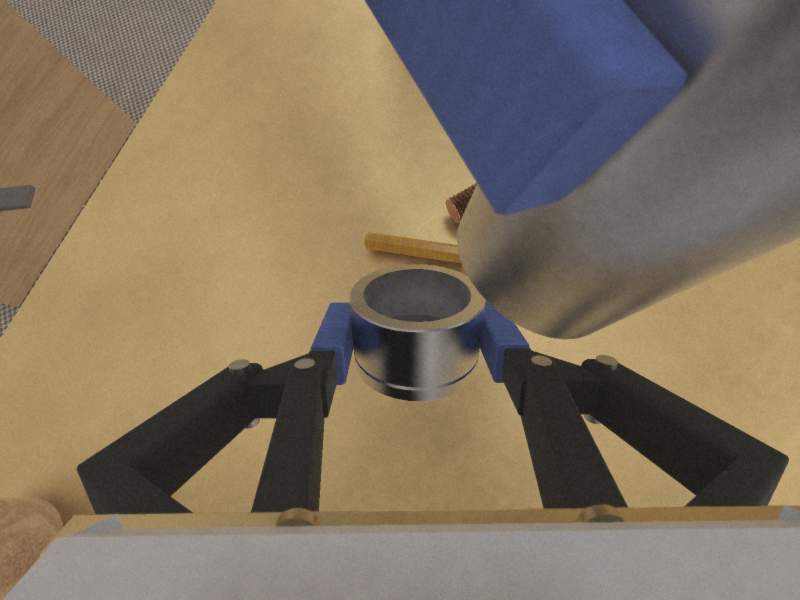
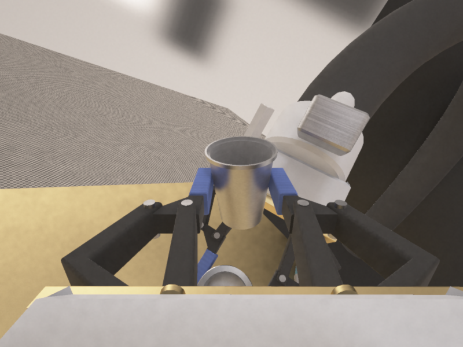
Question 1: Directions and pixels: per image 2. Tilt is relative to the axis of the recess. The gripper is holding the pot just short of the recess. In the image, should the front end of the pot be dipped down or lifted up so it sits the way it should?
up
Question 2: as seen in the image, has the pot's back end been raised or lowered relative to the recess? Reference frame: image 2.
it's been raised.
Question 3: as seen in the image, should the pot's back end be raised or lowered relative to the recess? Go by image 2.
it should be lowered.
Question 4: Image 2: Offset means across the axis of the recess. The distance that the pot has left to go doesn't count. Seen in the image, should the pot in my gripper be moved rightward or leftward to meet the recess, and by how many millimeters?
Leftward, 11 mm
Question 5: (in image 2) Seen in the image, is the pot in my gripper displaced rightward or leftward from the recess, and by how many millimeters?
Rightward, 11 mm
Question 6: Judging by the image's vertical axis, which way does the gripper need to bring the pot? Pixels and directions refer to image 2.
Down
